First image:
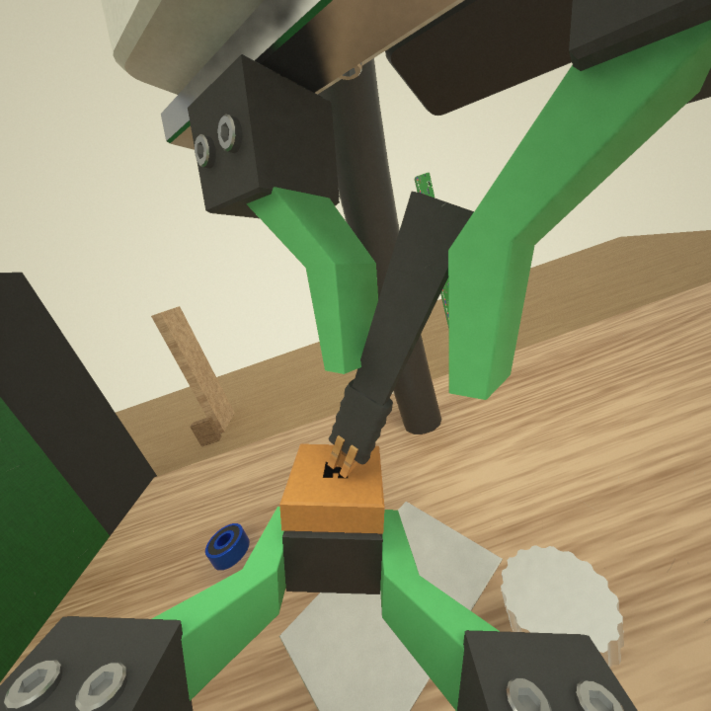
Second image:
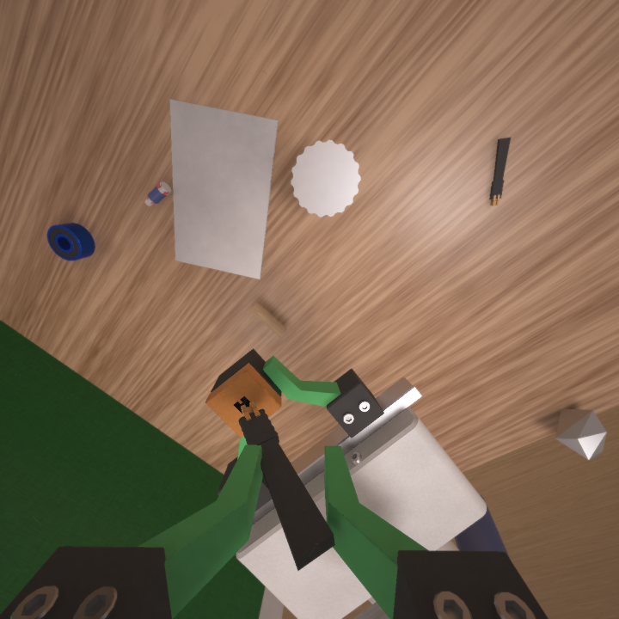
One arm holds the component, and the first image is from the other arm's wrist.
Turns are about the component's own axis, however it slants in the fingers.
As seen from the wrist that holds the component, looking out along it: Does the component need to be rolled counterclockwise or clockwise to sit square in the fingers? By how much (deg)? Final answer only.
clockwise, 8°
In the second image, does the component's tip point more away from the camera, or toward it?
away
